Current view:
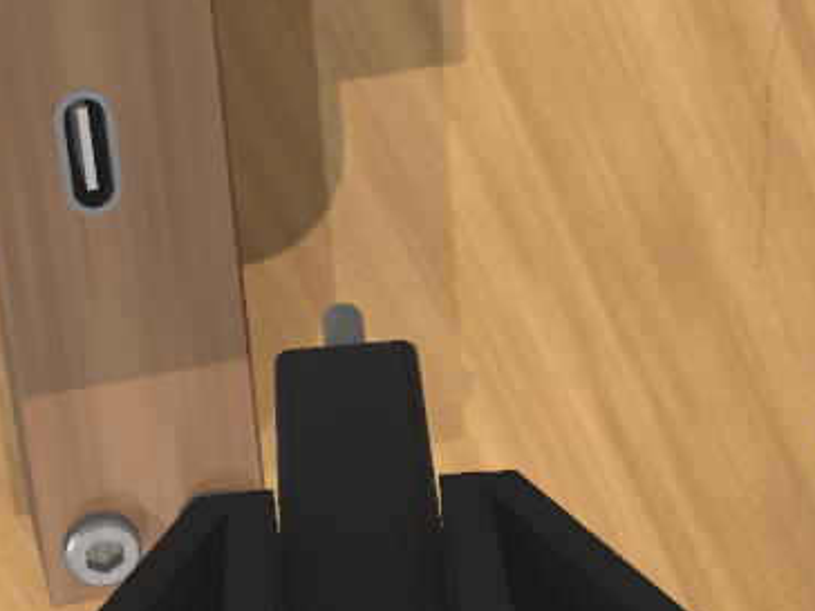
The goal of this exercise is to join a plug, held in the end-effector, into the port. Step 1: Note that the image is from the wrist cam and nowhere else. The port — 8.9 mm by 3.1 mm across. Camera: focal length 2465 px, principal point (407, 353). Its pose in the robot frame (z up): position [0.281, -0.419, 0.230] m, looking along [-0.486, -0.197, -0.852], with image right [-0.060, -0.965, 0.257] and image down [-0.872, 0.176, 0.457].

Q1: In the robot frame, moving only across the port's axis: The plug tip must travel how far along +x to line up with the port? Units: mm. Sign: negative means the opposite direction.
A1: -0.6
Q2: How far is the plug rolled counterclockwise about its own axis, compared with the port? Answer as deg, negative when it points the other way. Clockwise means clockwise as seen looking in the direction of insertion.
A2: 0
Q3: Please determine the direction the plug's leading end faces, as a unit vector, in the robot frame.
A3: [-0.01, -0.20, -0.98]
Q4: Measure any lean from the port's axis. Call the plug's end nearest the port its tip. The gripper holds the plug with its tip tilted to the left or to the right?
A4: The tip is tilted to the right.
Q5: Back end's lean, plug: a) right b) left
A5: b
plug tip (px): (346, 360)
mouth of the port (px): (88, 153)
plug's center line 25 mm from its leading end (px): (365, 587)
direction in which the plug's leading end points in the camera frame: [-0.06, -0.48, 0.88]
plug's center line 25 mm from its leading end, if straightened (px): (457, 576)
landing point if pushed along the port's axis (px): (224, 124)
